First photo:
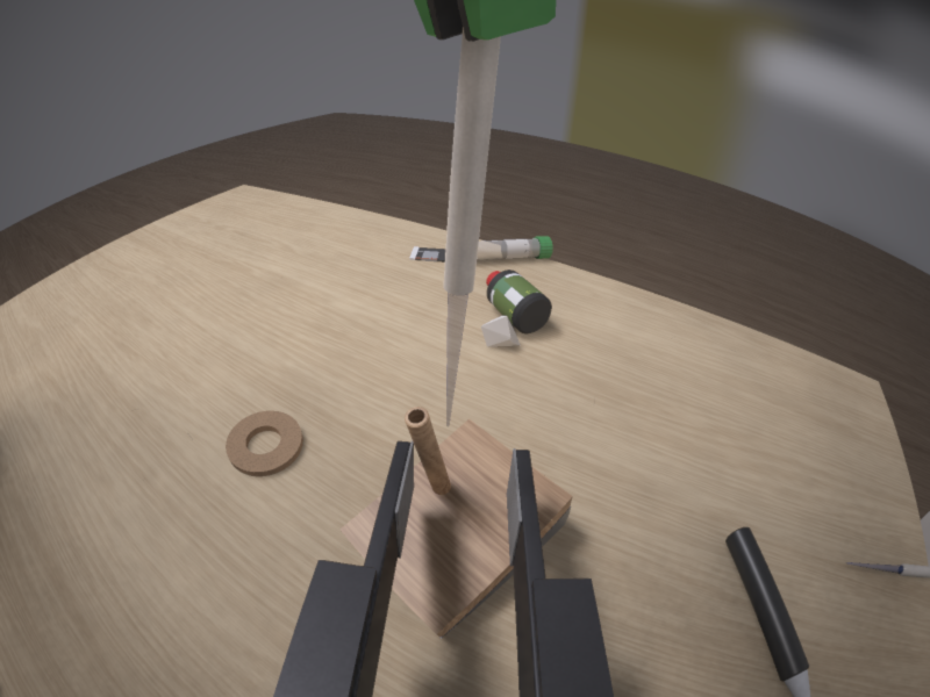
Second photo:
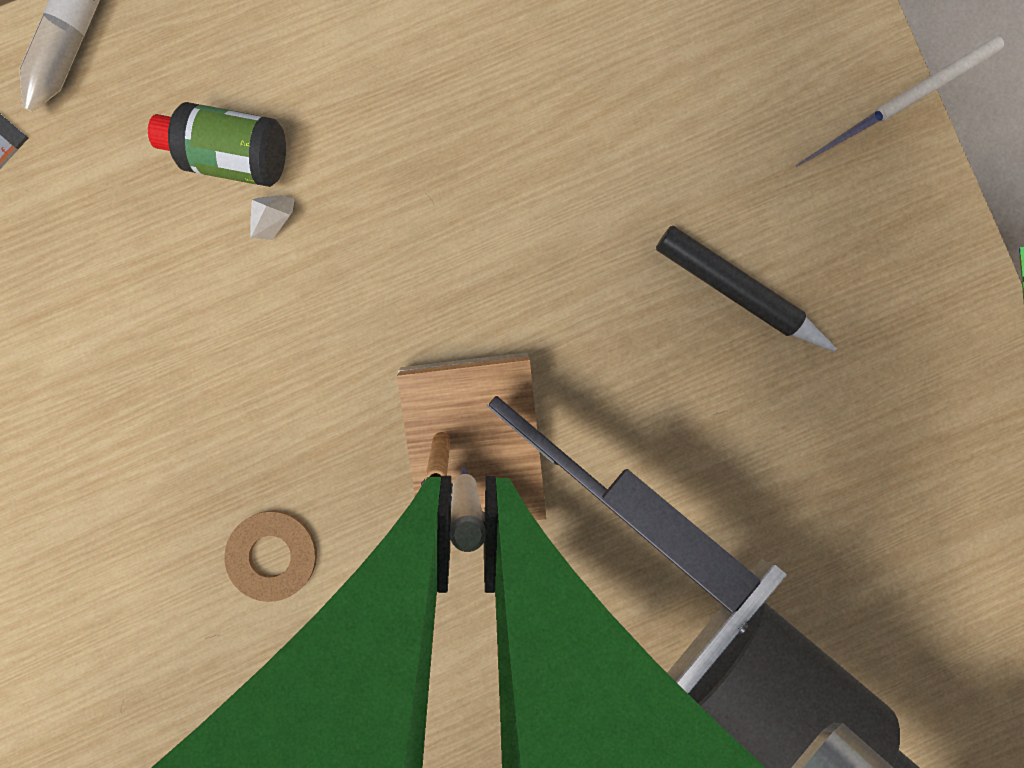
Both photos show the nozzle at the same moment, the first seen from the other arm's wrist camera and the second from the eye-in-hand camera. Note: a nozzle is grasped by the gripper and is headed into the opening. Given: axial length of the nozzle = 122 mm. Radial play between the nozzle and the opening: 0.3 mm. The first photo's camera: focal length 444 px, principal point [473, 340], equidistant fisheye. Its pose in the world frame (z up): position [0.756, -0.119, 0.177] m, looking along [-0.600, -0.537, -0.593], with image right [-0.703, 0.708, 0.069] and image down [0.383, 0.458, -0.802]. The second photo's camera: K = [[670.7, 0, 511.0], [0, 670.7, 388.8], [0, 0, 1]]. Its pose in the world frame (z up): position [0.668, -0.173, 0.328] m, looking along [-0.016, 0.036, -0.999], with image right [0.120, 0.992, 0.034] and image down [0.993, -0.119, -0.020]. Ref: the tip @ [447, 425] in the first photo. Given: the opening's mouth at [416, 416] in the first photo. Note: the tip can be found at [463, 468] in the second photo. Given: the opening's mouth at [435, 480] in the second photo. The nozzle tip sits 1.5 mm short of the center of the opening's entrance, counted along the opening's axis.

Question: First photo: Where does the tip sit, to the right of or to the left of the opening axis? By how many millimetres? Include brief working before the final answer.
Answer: Tip at [447, 425], opening at [416, 416]
Gap along the axis ≈ 1.5 mm
Pushed straight in, it lands at [448, 428]
Its miss has a component of 27.3 px to the right
Scale that way ≈ 3.14 px/mm
Offset = 27.3 / 3.14 = 8.7 mm
Final answer: right, 8.7 mm

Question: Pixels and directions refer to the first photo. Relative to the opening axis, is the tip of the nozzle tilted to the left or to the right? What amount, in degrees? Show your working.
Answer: Tip at [447, 425]
50 mm back along its center line: [458, 287]
If it were straight, that would be at [417, 303]
The difference has a component of 45.2 px to the right
At about 4.3 px/mm, that's 45.2 / 4.3 = 10.5 mm
Its rear end leans asin(10.5 / 50) = 12° that way, so its tip points to the left
Final answer: left, 12 degrees

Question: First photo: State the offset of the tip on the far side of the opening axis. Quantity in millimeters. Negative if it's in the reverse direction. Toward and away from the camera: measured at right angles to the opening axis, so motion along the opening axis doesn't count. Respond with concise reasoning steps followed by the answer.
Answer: The first photo: tip at [447, 425], opening at [416, 416]
The second photo: tip at [463, 468], opening at [435, 480]
Let g be the gap along the axis, d the offset away from the first photo's camera, and s the offset to the right in the first photo
s ≈ 8.7 mm
In the first photo it looks -5.9 mm out along the axis: 0.59 g + 0.8 d - 0.04 s = -5.9
In the second photo it looks 9.7 mm across the axis (right is positive): -0.98 d + 0.22 s = 9.7
Solving: g = 1.4 mm, d = -7.9 mm
Final answer: -7.9

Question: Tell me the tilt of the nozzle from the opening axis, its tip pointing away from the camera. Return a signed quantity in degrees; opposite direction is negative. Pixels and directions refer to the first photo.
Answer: -4

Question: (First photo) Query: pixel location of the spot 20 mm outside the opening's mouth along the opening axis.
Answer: [403, 377]

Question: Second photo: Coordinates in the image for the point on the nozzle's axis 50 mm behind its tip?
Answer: [464, 485]

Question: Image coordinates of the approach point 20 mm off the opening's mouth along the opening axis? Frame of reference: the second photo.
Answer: [432, 499]

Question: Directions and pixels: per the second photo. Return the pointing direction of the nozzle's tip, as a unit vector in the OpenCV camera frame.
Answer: [-0.08, 0.01, 1.00]

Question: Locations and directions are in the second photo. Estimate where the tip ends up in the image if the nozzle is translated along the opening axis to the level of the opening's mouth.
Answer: [463, 466]
